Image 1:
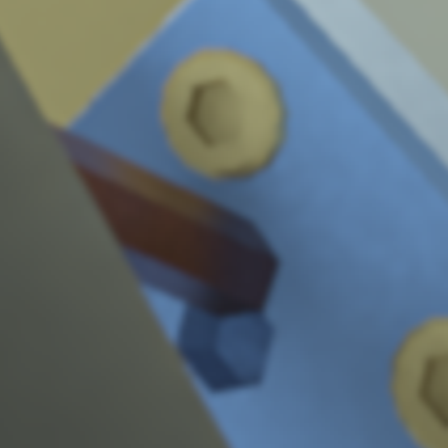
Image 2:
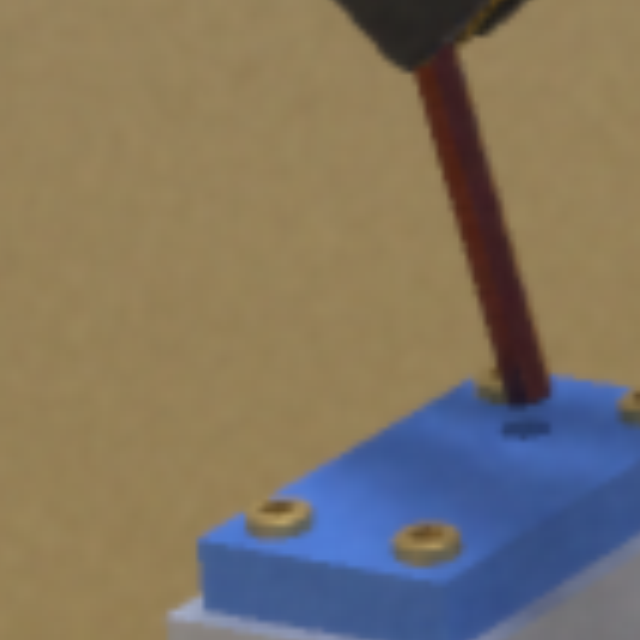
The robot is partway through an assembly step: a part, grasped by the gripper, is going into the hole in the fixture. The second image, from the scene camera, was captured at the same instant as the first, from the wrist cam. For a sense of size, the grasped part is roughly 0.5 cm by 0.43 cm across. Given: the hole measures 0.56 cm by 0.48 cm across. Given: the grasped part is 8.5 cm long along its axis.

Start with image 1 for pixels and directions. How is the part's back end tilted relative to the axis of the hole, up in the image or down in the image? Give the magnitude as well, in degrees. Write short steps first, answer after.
Leading end at (240, 271)
10 mm back along its center line: (136, 223)
If it were straight, that would be at (166, 266)
The difference has a component of 43.2 px up in the image
At about 22.64 px/mm, that's 43.2 / 22.64 = 1.9 mm
Its back end leans asin(1.9 / 10) = 11° that way, so its leading end points down in the image
Final answer: Up, 11°
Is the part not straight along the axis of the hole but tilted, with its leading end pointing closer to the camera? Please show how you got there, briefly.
Leading end at (240, 271)
10 mm back along its center line: (136, 223)
If it were straight, that would be at (166, 266)
The difference has a component of 30.3 px farther from the camera
At about 19.68 px/mm, that's 30.3 / 19.68 = 1.5 mm
Its back end leans asin(1.5 / 10) = 9° that way, so its leading end points closer to the camera
Final answer: Yes
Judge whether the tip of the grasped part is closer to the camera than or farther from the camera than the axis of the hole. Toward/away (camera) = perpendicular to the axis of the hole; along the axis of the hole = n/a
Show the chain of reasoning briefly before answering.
Image 1: leading end at (240, 271), hole at (224, 338)
Image 2: leading end at (532, 400), hole at (525, 429)
Let g be the gap along the axis, d the offset away from image 1's camera, and s the offset downward in image 1
s ≈ -3.1 mm
In image 1 it looks -1.1 mm out along the axis: 0.35 g + 0.94 d + 0.03 s = -1.1
In image 2 it looks 2.7 mm out along the axis: 0.94 g - 0.08 d - 0.34 s = 2.7
Solving: g = 1.6 mm, d = -1.7 mm
Final answer: Closer
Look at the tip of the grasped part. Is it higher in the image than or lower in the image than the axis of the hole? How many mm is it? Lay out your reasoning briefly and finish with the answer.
Leading end at (240, 271), hole at (224, 338)
Gap along the axis ≈ 1.6 mm
Pushed straight in, it lands at (250, 271)
Its miss has a component of 67.6 px up in the image
Scale that way ≈ 21.53 px/mm
Offset = 67.6 / 21.53 = 3.1 mm
Final answer: Higher, 3.1 mm
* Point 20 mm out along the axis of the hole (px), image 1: (67, 337)
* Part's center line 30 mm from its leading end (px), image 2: (447, 100)
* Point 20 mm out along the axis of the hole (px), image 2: (510, 230)
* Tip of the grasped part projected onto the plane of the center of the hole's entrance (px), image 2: (533, 415)
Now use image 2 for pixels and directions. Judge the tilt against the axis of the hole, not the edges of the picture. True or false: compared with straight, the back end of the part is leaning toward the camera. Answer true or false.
false
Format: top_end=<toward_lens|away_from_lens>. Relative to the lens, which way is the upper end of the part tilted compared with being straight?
top_end=away_from_lens
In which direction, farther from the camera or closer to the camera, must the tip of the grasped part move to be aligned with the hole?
Closer
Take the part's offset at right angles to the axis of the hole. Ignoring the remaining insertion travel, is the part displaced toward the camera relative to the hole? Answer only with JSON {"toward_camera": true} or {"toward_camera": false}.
{"toward_camera": false}
